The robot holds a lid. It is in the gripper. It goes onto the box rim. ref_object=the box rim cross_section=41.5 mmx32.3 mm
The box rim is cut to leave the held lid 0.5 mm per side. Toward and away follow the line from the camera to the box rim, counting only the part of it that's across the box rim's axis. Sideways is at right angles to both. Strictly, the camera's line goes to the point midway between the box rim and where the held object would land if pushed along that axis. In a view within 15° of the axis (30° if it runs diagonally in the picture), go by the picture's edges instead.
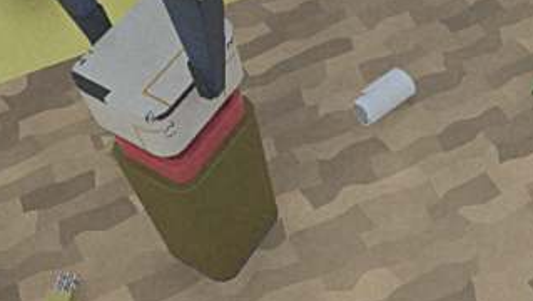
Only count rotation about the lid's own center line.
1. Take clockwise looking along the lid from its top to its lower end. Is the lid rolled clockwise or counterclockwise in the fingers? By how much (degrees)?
Clockwise, 2.9 degrees
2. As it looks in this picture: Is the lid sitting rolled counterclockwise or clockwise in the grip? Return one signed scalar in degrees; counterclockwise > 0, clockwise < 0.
-2.9
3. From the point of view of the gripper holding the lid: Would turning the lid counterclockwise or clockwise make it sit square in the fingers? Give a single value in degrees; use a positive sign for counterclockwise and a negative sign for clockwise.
2.9
